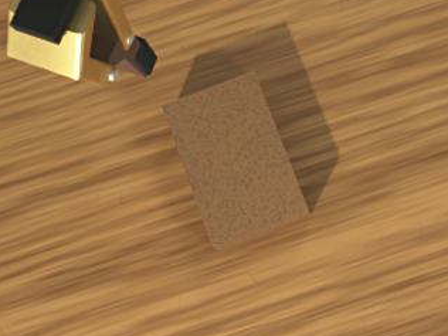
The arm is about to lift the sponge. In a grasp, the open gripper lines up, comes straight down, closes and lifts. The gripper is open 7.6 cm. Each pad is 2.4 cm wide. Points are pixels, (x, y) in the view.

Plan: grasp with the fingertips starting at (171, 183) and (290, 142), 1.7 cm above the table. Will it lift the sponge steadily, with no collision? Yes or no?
Yes
